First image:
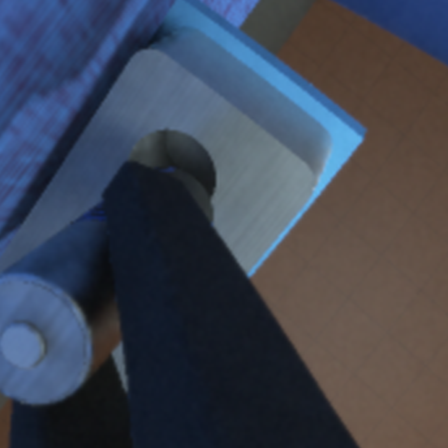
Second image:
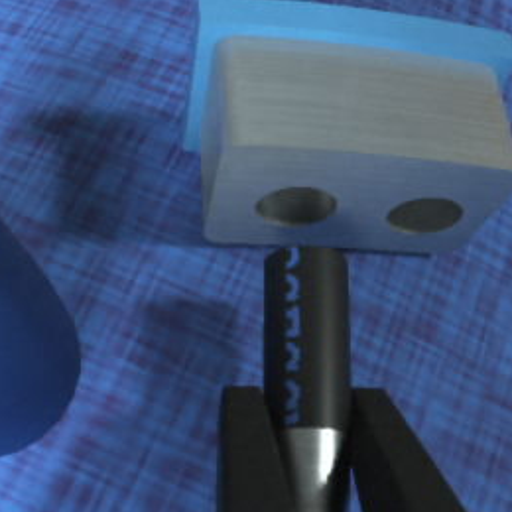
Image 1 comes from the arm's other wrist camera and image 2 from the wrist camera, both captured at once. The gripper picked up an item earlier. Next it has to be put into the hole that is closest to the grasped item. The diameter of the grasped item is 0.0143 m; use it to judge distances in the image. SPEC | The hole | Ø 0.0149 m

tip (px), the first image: [167, 214]
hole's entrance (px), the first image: [170, 175]
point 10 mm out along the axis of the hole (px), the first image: [152, 194]
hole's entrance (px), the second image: [295, 207]
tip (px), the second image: [305, 261]
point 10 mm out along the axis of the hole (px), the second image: [300, 257]
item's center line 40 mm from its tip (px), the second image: [305, 500]
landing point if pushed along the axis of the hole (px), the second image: [299, 197]
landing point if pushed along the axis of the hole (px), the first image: [189, 188]

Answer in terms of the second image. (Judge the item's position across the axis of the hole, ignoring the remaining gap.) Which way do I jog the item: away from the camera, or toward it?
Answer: away

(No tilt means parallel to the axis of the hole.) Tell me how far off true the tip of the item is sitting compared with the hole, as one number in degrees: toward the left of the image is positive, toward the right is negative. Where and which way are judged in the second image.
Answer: -3°

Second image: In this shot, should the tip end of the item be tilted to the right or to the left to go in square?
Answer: It should be tilted to the left.

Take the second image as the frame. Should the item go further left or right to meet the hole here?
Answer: left

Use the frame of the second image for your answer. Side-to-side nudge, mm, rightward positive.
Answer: -0.8 mm

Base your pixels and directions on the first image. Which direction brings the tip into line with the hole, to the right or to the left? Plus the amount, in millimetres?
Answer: left, 3.2 mm

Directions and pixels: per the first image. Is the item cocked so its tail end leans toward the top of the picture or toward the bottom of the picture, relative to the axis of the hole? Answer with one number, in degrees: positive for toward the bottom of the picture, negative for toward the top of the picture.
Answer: -4

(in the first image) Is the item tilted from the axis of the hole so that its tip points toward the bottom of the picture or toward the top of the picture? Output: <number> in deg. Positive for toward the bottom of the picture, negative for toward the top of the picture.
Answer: 4
